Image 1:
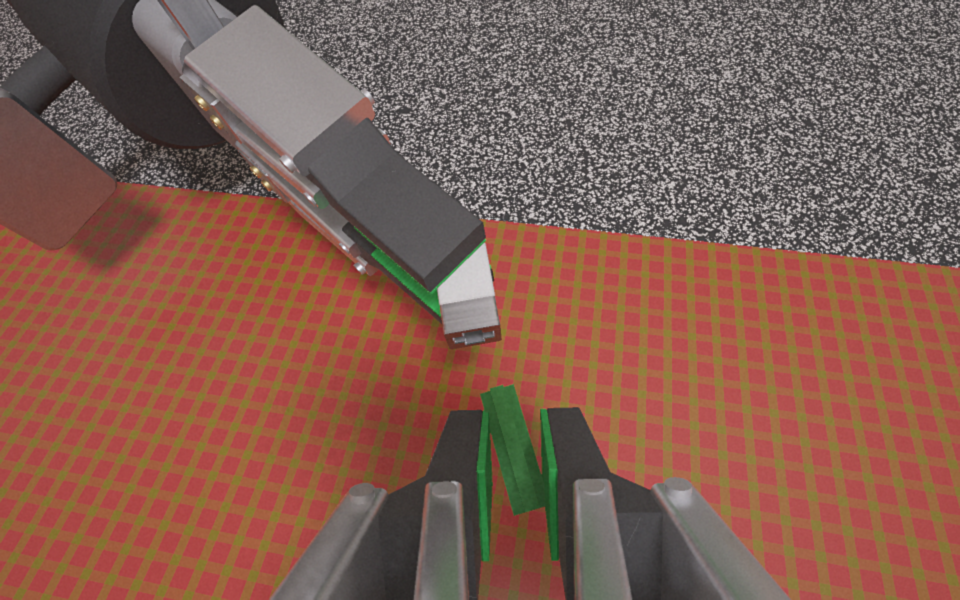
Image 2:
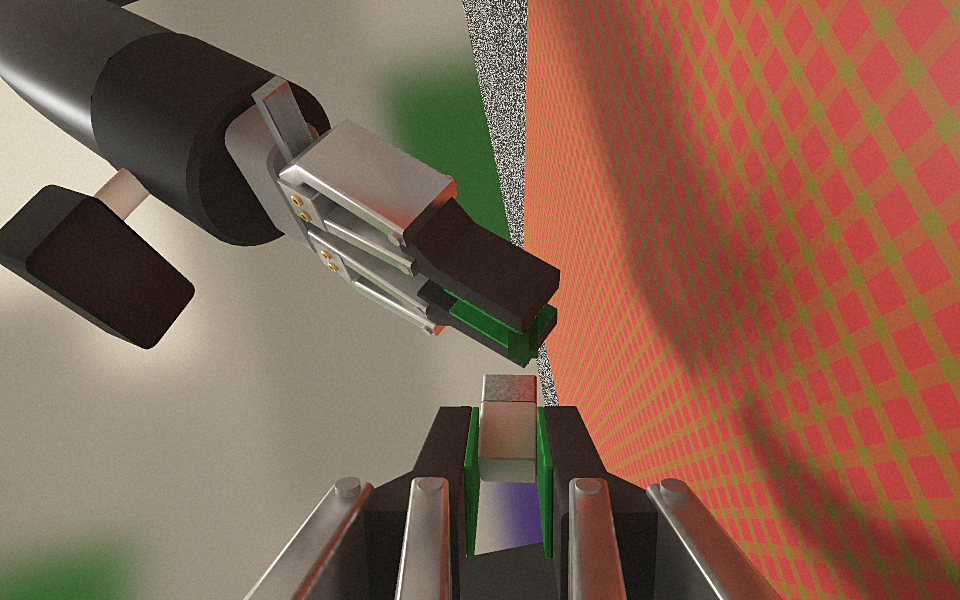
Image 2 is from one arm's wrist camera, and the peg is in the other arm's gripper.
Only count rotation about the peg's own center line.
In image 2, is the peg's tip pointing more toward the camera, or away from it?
Toward
